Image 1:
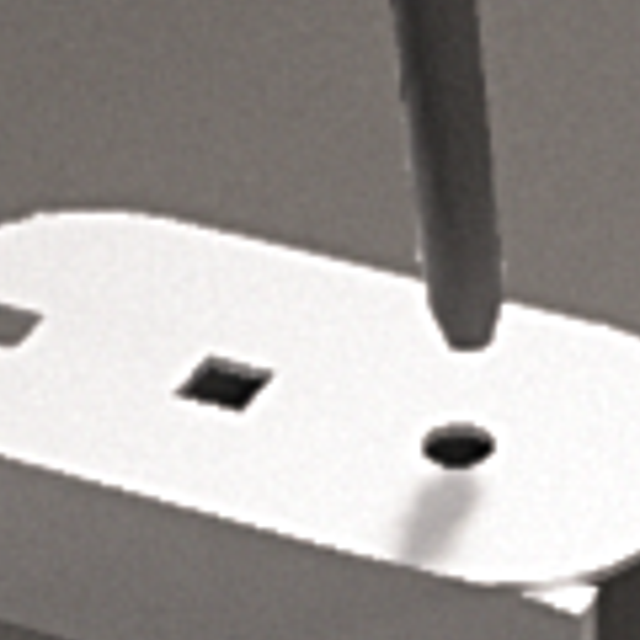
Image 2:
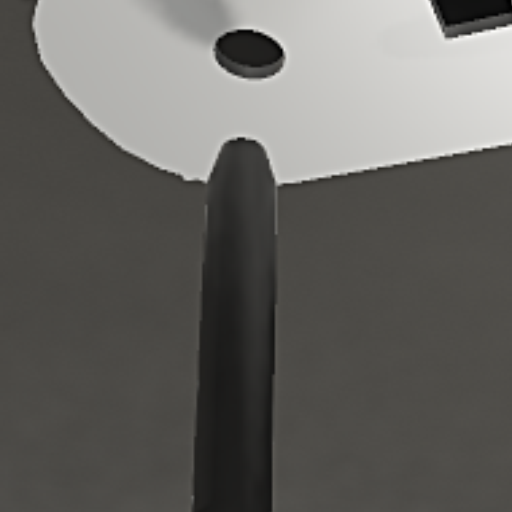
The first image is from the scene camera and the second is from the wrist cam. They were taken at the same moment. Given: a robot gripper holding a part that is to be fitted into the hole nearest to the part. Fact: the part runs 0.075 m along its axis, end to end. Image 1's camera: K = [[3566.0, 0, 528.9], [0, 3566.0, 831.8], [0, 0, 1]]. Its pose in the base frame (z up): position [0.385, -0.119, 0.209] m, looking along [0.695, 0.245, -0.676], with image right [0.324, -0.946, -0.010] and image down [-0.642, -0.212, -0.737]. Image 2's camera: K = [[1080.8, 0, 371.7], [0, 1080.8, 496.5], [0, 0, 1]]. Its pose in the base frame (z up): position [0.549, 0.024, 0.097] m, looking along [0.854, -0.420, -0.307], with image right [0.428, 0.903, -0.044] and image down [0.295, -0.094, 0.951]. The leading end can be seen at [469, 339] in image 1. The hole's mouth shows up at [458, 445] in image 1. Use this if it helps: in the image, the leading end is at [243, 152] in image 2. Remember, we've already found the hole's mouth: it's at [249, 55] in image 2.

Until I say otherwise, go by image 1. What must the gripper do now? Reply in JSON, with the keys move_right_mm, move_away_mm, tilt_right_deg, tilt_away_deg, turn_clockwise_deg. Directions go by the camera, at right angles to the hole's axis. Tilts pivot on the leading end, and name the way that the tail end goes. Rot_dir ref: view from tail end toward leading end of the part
{"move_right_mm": -1.2, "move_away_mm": -1.2, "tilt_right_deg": 4, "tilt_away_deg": -1, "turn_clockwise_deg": 0}
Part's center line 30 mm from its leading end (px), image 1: [436, 29]
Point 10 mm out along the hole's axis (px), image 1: [455, 351]
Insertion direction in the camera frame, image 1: [0.01, 0.74, 0.68]
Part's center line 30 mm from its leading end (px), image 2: [234, 429]
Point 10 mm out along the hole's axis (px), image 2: [241, 139]
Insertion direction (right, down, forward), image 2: [0.04, -0.95, 0.31]
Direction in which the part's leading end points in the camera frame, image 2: [-0.01, -0.94, 0.34]
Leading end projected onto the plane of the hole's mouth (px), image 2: [251, 67]
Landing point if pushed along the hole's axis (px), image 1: [472, 436]
